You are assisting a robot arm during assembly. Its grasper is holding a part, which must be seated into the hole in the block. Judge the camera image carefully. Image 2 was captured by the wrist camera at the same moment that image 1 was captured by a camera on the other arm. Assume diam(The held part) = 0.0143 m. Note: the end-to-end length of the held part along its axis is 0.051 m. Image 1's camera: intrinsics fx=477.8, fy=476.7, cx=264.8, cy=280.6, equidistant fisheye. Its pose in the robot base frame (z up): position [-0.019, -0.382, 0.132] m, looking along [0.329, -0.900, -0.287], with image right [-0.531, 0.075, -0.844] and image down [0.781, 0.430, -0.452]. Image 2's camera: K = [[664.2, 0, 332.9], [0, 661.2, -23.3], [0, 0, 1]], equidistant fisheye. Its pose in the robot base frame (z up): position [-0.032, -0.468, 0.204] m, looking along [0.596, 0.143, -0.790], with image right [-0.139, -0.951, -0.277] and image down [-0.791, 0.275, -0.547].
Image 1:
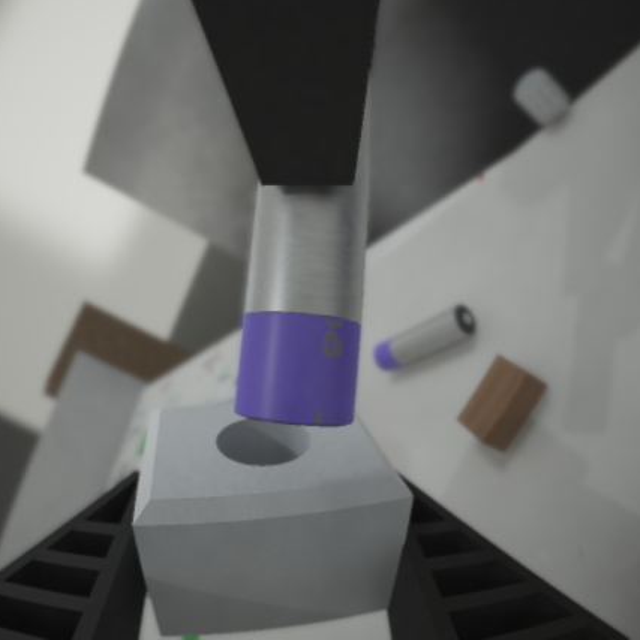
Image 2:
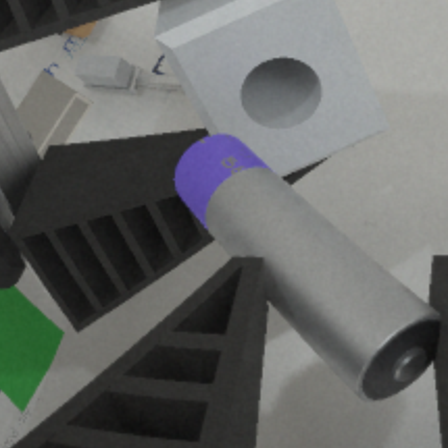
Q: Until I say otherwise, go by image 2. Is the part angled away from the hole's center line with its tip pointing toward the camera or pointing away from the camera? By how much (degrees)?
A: 2° toward
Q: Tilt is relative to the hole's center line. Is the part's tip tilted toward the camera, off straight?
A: Yes.
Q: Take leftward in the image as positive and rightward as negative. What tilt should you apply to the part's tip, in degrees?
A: -25°
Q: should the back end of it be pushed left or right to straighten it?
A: left
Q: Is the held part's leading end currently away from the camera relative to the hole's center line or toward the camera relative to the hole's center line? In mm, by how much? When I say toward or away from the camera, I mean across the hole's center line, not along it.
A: 6 mm away
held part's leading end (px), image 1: (293, 419)
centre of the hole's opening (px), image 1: (263, 439)
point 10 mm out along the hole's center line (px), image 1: (262, 382)
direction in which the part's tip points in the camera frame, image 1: [-0.10, 0.97, -0.20]
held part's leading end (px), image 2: (211, 169)
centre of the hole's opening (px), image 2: (281, 94)
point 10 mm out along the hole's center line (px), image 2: (288, 121)
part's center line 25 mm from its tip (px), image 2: (291, 252)
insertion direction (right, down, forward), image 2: [-0.18, -0.31, 0.93]
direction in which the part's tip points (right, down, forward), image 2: [-0.58, -0.26, 0.77]
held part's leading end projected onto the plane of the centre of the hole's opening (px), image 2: (210, 133)
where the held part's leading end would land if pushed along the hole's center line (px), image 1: (292, 497)
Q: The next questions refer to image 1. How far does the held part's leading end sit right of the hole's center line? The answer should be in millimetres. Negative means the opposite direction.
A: 4
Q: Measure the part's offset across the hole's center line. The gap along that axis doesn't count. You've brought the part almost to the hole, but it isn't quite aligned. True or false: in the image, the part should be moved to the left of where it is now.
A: True
